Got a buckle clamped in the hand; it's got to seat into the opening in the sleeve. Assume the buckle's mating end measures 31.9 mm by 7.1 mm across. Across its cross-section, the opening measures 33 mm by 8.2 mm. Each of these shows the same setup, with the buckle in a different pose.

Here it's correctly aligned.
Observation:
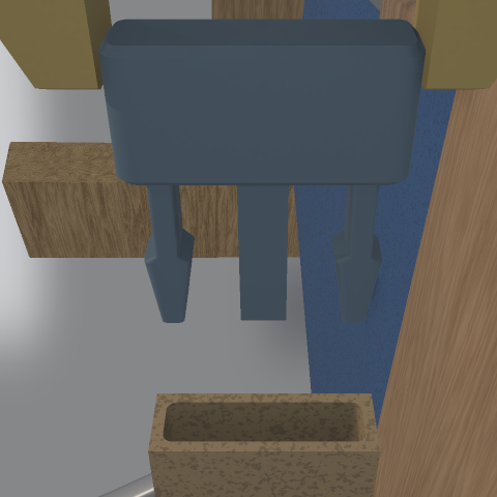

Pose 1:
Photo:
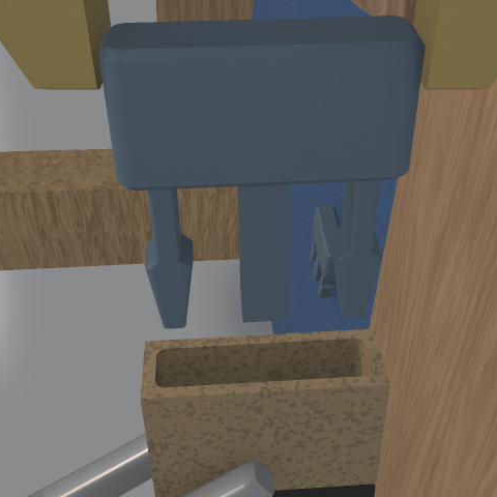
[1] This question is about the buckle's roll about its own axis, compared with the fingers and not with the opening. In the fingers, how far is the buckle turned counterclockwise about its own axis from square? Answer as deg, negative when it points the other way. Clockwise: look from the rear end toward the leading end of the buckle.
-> 4
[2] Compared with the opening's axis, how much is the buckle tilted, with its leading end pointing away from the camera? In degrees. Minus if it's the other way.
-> 0
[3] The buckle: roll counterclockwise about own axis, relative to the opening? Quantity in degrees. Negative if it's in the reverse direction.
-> 0
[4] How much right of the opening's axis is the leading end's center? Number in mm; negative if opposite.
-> 0.1
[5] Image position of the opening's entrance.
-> (263, 362)
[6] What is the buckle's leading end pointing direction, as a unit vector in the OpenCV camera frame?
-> [0.00, 0.80, 0.60]
